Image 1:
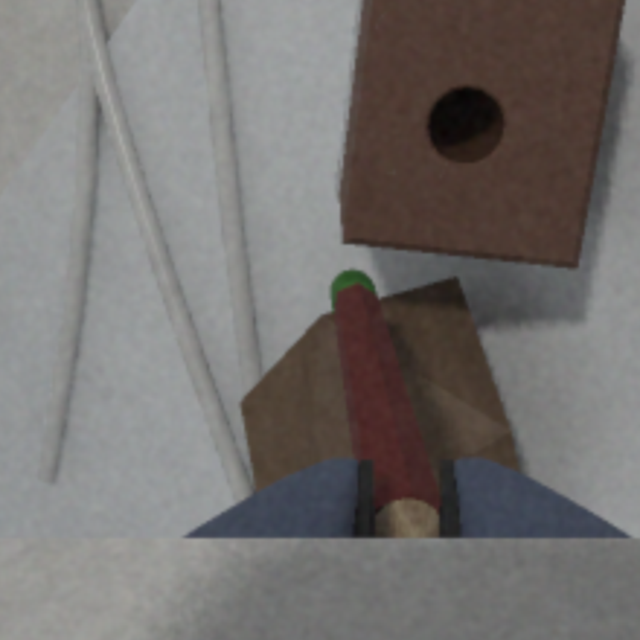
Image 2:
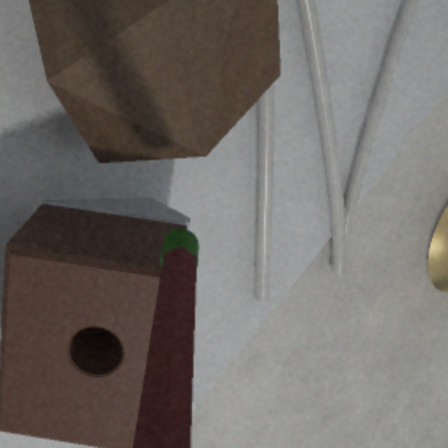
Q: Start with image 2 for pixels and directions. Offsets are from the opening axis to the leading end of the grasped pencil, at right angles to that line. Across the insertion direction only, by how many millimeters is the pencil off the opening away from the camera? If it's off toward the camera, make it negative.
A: -36.4 mm
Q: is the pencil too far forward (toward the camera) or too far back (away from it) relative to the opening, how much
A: too far forward, 36.4 mm
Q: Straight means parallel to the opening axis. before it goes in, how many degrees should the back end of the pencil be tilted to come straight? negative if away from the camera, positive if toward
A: +4°
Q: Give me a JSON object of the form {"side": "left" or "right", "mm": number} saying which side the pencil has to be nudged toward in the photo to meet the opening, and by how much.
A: {"side": "left", "mm": 16.8}
